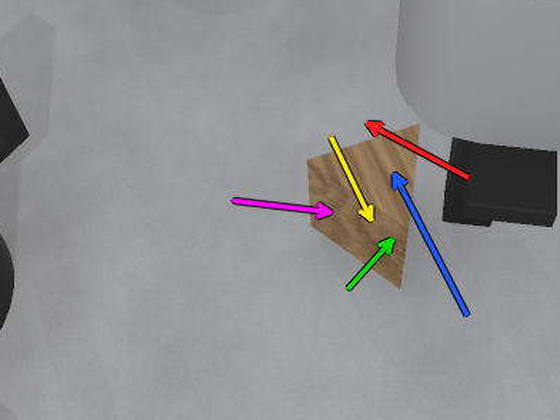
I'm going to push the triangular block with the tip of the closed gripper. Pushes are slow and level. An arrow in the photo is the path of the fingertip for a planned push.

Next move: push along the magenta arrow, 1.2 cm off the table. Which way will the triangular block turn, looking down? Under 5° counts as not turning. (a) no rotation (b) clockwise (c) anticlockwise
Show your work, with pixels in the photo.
The push goes from [233, 200] to [330, 212].
In the photo, it goes mostly right.
The center of mass is at [376, 203]. Projected to the push's height, it's at [375, 217].
The push's line passes through the center of mass.
Pushing right, through the center of mass, slides it with almost no turn.
Answer: a
